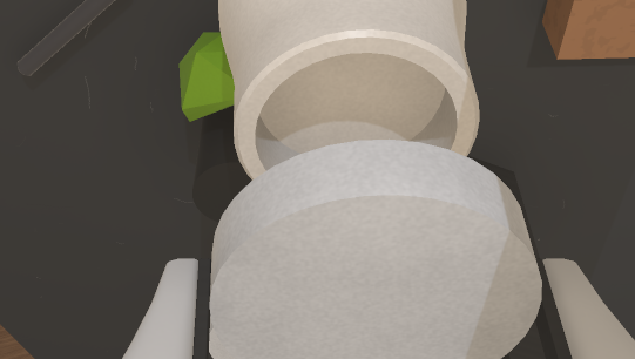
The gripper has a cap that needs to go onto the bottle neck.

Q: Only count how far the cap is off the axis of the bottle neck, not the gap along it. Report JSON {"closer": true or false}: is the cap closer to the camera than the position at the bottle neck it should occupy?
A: {"closer": false}

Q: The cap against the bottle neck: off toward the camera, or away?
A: away
